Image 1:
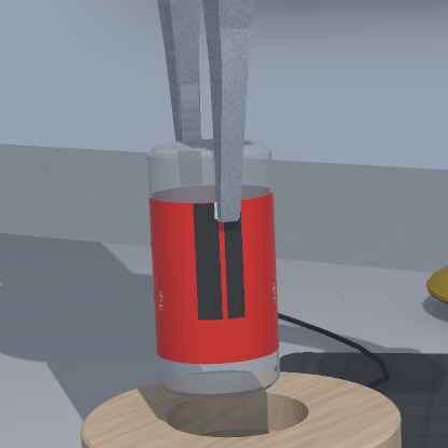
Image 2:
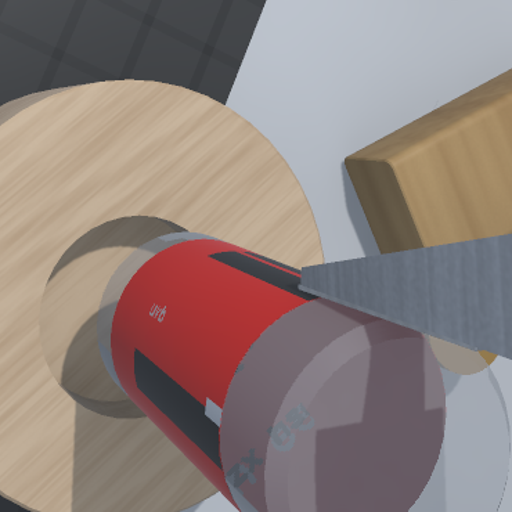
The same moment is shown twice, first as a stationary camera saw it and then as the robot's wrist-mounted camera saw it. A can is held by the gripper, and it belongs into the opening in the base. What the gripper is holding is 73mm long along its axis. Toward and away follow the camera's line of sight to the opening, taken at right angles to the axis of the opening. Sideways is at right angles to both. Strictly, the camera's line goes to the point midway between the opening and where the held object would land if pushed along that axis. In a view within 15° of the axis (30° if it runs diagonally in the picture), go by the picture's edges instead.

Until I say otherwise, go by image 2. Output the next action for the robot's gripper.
Tilt the can's tail end 2 degrees up in the image, pivoting on its leading end. Move the can 4.0 mm down in the image and 3.8 mm towards the camera. Then guide it straight in.
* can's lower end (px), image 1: (219, 384)
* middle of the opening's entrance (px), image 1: (236, 413)
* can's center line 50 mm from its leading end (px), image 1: (212, 220)
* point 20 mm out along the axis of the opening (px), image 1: (234, 350)
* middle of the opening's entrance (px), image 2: (136, 316)
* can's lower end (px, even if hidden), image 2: (178, 318)
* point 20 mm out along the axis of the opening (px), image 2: (172, 338)
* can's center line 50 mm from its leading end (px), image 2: (307, 403)
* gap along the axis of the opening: 10.4 mm
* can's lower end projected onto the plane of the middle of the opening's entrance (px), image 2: (159, 308)
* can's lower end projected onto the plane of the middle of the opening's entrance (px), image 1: (220, 417)
